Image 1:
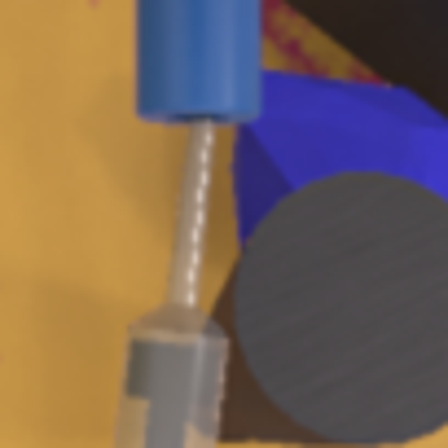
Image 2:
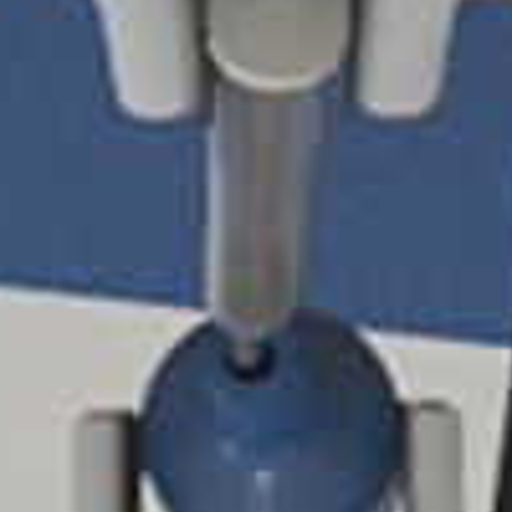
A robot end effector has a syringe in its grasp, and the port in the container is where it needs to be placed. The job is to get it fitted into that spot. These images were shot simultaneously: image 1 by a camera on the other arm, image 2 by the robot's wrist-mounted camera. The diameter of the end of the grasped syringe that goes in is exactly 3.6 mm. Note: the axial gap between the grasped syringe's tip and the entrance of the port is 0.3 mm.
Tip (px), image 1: (202, 121)
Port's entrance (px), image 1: (197, 118)
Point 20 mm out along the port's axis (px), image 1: (197, 304)
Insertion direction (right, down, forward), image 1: [0.00, -1.00, 0.04]
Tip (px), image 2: (246, 357)
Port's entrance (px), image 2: (250, 358)
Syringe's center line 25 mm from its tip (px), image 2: (252, 288)
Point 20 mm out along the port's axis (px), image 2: (236, 306)
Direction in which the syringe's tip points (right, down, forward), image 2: [-0.03, 0.26, 0.97]
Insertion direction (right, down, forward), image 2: [0.09, 0.25, 0.96]
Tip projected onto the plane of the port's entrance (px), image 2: (246, 358)
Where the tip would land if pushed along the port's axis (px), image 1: (202, 118)
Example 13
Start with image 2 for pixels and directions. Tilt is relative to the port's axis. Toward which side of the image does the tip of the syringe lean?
Left
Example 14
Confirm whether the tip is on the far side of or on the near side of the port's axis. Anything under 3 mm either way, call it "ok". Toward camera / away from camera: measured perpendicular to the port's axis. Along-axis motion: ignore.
ok
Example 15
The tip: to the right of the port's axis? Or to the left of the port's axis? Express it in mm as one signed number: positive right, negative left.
-0.5
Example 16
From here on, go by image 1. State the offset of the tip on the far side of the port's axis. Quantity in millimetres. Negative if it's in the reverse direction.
0.1
